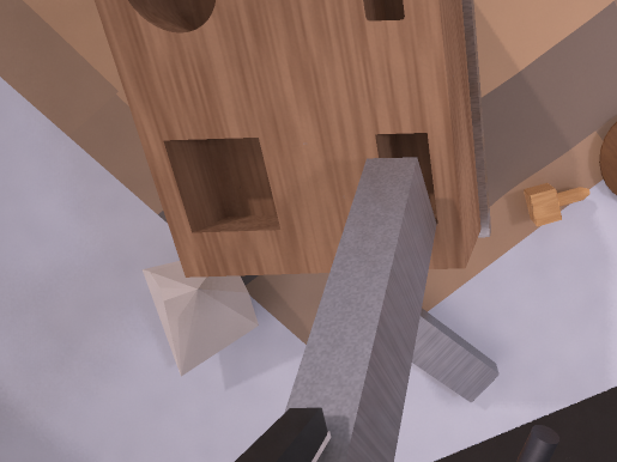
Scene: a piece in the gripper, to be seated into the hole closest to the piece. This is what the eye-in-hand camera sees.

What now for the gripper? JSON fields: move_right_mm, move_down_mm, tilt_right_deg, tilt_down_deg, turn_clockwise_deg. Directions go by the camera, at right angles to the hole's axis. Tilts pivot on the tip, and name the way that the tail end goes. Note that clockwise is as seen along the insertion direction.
{"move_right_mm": -0.4, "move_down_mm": -1.9, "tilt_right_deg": 1, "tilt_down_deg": -31, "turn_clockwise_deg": 0}

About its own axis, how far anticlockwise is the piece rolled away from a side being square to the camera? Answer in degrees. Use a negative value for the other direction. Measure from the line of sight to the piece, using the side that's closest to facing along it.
23.8

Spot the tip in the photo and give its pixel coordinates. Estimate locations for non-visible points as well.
(404, 192)

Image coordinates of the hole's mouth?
(407, 180)

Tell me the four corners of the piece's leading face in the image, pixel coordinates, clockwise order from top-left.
(370, 158), (415, 157), (434, 221), (394, 222)

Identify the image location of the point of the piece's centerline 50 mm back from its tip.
(364, 357)

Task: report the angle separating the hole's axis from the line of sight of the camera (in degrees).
17.6 deg

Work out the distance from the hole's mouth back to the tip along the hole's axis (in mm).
6.0 mm

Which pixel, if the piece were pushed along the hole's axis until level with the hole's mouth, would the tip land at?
(409, 187)

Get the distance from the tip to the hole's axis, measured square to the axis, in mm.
1.9 mm
